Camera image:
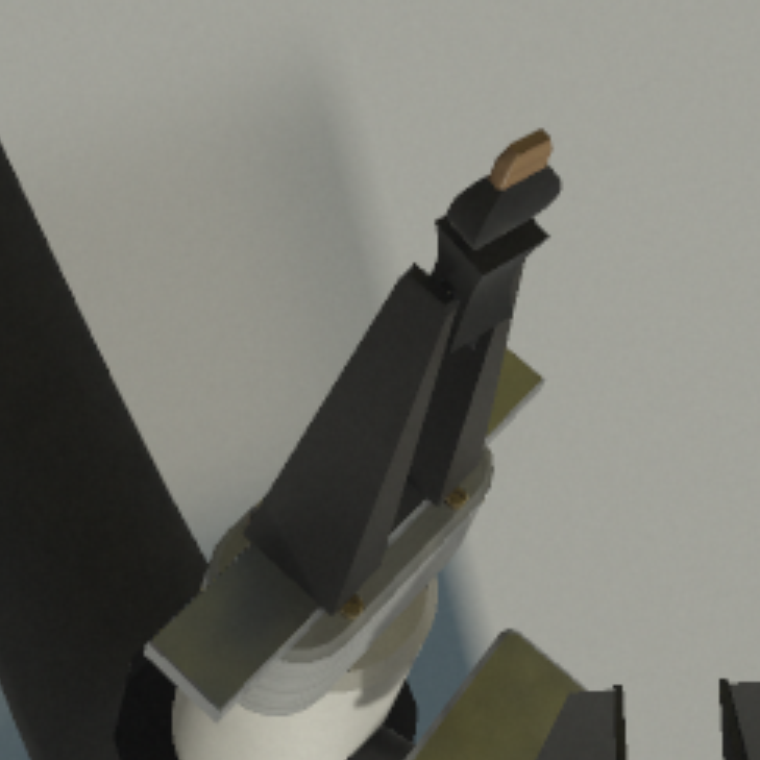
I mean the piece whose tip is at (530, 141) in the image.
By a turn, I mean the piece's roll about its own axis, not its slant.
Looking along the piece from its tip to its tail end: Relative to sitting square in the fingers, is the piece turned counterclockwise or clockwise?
Clockwise

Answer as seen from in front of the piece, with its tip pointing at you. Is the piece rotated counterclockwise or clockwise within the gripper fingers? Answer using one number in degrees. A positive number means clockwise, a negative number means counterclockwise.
11

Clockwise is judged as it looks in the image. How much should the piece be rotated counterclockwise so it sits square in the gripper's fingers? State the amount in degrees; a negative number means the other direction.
11

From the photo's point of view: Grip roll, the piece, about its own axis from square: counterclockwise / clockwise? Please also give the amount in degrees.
Clockwise, 11°
